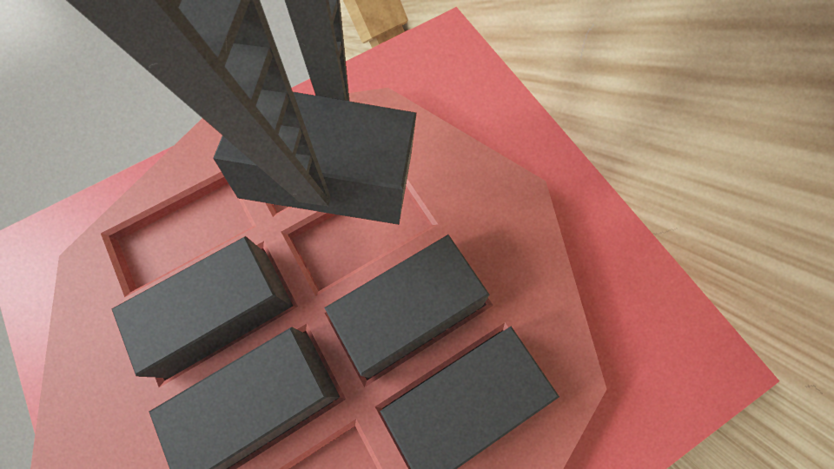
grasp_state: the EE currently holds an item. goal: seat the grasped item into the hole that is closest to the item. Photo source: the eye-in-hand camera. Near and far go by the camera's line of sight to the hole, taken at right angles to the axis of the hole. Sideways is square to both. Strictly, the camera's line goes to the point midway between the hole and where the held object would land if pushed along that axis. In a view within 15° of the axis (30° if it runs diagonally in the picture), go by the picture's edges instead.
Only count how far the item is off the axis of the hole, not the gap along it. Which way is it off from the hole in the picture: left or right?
Left
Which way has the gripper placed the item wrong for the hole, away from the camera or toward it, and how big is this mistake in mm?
Away from the camera, 4.5 mm.
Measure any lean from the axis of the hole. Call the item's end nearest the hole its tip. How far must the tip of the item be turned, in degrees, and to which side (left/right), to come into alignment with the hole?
7 degrees, right
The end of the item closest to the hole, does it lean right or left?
It leans left.
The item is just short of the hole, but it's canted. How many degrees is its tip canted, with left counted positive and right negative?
+7°
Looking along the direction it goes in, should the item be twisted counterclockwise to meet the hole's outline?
Yes.
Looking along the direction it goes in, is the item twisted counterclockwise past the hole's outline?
No.
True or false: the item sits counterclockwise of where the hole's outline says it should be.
False.
